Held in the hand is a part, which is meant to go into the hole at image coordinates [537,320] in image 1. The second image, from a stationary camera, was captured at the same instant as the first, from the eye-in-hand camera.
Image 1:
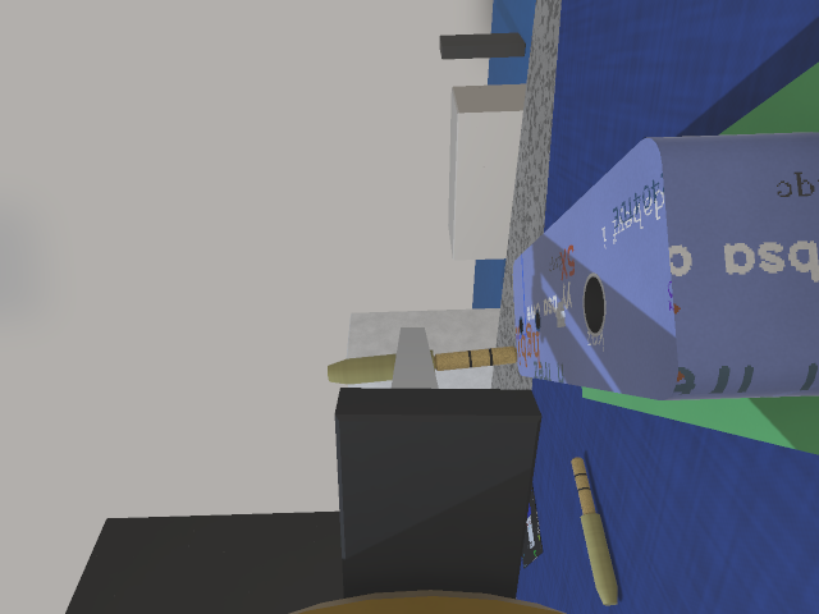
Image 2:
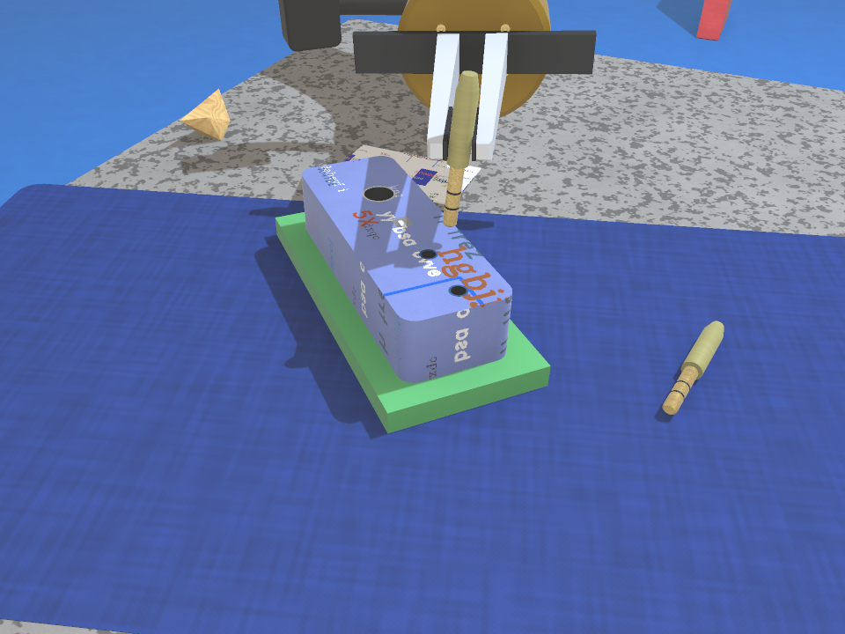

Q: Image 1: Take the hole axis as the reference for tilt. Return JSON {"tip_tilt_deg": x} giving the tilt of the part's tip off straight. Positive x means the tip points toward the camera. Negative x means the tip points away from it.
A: {"tip_tilt_deg": 2}
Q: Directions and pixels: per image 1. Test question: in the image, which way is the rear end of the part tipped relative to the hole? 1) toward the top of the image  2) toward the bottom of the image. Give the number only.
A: 2
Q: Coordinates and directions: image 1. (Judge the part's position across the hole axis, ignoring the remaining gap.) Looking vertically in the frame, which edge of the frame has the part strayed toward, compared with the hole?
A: The bottom edge
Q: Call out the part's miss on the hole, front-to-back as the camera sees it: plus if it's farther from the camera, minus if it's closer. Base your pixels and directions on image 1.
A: -6 mm
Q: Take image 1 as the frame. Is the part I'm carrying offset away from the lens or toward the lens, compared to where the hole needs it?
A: It's offset toward the lens.
